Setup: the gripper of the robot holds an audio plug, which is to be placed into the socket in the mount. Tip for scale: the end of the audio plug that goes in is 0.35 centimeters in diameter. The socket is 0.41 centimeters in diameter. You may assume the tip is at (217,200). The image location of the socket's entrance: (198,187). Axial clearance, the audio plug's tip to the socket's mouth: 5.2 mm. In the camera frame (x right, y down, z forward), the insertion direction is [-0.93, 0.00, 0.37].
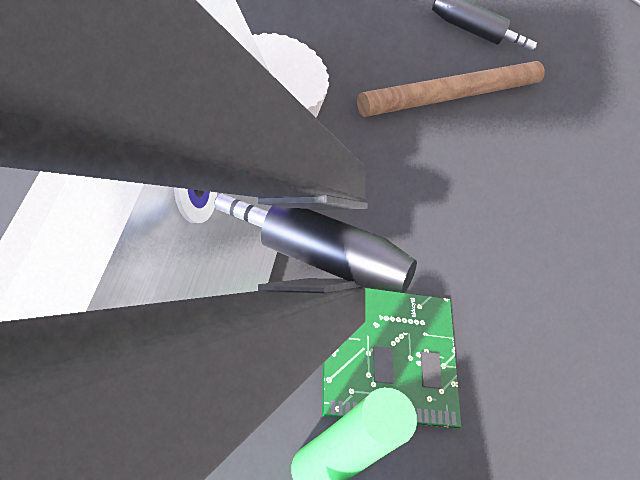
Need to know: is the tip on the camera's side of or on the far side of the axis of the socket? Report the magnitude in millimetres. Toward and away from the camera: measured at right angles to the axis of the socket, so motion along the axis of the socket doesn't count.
camera's side, 1.2 mm

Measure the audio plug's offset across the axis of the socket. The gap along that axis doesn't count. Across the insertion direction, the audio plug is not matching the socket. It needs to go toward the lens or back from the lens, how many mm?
Back from the lens, 1.2 mm.

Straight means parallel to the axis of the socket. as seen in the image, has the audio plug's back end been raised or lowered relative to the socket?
it's been lowered.

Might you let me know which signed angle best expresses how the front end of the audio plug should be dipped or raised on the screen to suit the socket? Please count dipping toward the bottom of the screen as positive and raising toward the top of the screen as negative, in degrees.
+20°
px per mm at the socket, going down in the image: 4.7
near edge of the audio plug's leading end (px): (214,200)
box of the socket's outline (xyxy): [193, 178, 204, 197]
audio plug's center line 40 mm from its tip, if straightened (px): (404,195)
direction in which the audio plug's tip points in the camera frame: [-0.87, -0.35, 0.34]
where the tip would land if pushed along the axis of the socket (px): (196,201)
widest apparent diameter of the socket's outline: 19 px
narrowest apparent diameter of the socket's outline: 10 px

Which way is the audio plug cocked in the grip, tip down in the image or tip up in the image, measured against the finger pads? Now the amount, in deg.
up, 20°
